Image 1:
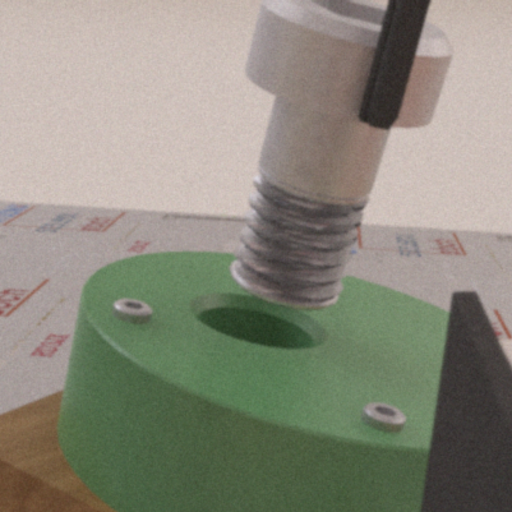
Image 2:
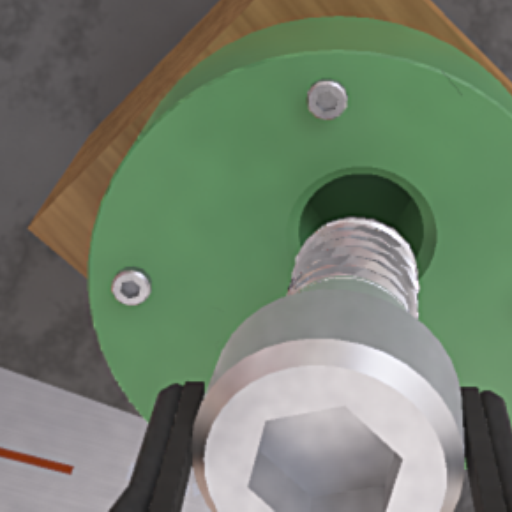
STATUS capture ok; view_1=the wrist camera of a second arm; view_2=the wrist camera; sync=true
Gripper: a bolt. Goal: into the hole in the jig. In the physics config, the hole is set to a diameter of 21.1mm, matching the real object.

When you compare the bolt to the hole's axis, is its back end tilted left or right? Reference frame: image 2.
Left
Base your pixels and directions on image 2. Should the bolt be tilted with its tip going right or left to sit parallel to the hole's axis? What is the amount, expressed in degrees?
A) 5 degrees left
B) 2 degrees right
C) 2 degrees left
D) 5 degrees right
A
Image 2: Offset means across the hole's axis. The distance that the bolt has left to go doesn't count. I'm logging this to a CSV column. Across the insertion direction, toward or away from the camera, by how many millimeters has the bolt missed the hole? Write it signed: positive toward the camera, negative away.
-3
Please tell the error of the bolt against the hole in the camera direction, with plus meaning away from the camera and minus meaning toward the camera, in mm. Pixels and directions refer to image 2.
+3 mm
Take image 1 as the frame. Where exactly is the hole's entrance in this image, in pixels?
(258, 319)
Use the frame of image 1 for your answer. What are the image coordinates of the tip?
(283, 286)
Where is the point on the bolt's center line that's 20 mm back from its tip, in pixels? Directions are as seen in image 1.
(314, 178)
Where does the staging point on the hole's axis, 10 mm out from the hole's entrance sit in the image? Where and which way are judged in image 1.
(271, 266)
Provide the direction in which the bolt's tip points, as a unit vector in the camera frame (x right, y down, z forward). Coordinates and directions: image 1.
[-0.22, 0.86, 0.46]
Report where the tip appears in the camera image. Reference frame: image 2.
(357, 271)
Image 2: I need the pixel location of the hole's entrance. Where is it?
(361, 237)
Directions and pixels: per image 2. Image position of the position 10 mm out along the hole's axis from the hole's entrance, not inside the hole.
(362, 265)
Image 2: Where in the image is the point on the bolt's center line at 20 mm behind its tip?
(346, 339)
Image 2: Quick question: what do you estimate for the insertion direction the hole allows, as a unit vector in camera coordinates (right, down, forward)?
[-0.01, -0.26, 0.96]
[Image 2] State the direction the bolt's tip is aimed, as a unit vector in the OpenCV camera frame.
[0.08, -0.26, 0.96]
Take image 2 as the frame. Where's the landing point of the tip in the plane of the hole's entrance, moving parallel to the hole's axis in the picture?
(356, 252)
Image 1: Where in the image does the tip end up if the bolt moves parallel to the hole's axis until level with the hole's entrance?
(274, 323)
